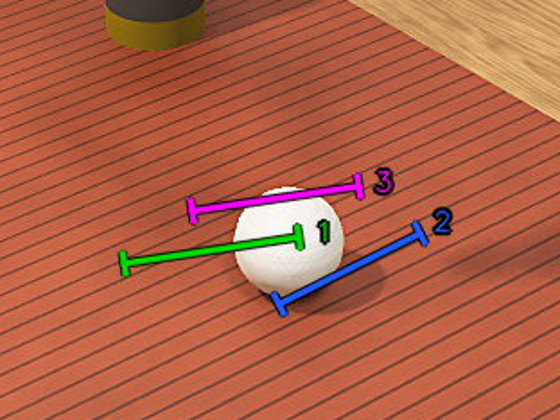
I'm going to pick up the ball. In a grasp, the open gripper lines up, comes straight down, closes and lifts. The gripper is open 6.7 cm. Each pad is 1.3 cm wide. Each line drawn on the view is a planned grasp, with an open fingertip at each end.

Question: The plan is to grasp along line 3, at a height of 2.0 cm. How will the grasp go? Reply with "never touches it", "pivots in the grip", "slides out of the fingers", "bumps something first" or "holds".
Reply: never touches it
